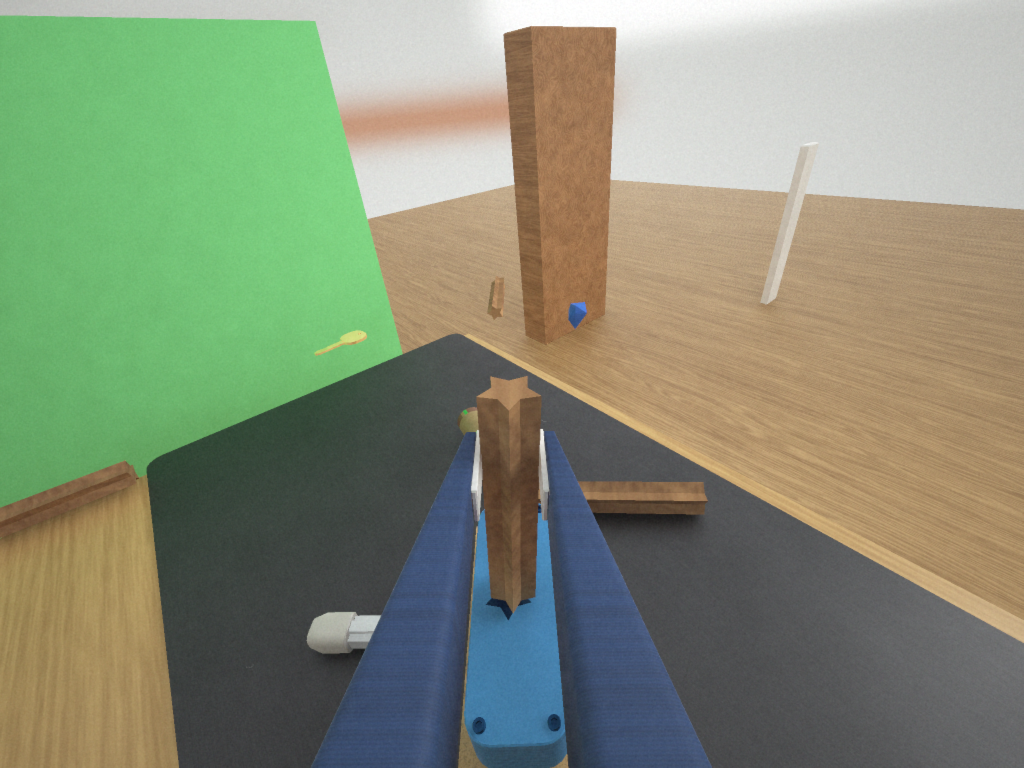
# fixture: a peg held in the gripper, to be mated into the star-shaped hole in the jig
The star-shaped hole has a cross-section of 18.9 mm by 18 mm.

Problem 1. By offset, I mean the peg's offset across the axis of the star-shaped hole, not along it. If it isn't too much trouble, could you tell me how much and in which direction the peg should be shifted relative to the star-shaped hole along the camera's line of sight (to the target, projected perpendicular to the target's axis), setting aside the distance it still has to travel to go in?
1.0 mm toward the camera
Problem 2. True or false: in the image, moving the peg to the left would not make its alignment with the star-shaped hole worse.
True
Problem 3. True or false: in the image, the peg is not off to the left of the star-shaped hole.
True
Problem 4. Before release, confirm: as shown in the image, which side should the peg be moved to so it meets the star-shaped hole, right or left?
Left
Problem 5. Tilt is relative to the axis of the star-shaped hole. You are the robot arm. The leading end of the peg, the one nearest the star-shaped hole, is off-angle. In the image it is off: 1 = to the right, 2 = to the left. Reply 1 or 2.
2
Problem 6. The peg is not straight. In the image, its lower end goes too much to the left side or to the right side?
left
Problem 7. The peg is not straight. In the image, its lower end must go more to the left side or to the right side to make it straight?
right
